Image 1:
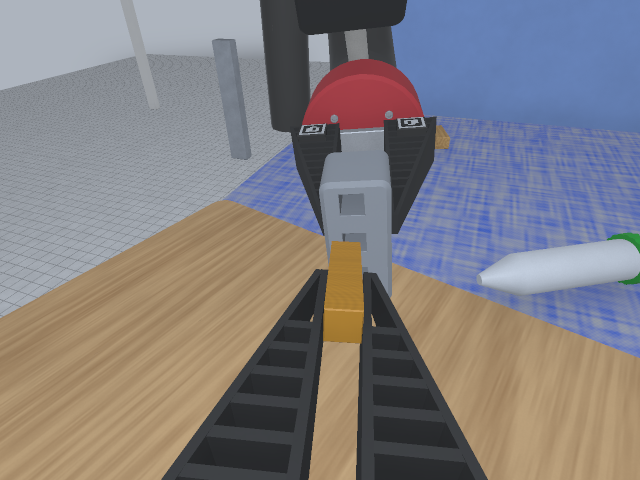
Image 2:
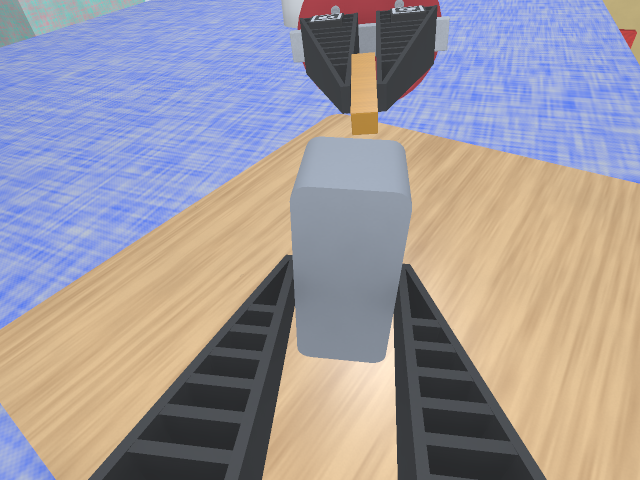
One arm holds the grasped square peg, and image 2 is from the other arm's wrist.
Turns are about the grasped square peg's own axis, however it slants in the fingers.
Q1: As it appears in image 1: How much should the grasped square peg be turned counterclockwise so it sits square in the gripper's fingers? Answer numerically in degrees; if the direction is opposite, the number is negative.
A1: 0
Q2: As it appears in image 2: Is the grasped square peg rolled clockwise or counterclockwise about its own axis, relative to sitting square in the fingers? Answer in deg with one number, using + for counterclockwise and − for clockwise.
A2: 0
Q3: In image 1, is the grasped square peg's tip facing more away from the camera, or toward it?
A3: Away
